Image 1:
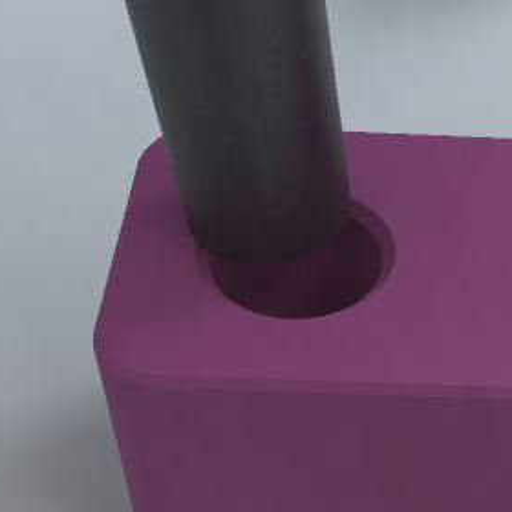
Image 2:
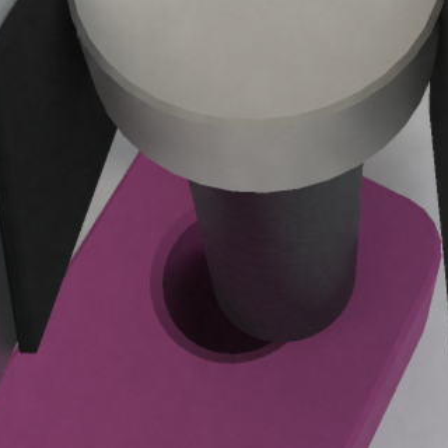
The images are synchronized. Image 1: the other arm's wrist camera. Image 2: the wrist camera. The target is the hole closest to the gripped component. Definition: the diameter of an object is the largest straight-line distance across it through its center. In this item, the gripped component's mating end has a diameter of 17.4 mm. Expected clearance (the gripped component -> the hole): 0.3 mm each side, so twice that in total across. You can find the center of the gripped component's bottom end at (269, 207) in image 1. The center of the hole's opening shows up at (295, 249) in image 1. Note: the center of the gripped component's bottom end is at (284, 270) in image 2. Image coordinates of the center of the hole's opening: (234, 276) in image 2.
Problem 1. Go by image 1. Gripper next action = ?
Tilt the gripped component's rear end 6 degrees right, pivoting on its tip. Move the gripped component 3 mm right and 6 mm towards the camera. Then push it straight in.
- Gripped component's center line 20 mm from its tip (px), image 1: (234, 36)
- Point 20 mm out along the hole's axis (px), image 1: (288, 77)
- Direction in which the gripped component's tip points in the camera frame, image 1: [0.05, 0.62, 0.78]
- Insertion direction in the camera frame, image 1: [-0.05, 0.64, 0.77]
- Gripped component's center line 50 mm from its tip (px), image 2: (267, 67)
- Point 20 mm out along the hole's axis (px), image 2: (216, 231)
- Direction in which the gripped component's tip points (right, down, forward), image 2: [-0.03, 0.55, 0.84]
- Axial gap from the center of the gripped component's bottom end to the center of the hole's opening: 1 mm
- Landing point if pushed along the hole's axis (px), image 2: (284, 272)
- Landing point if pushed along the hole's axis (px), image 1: (269, 215)
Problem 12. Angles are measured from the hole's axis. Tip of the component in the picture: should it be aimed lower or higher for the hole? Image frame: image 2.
higher
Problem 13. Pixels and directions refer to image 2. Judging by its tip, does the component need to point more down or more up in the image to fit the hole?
up
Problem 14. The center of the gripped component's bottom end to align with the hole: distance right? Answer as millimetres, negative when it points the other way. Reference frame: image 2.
-6
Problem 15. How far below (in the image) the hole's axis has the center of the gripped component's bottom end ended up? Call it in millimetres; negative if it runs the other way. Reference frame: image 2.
0
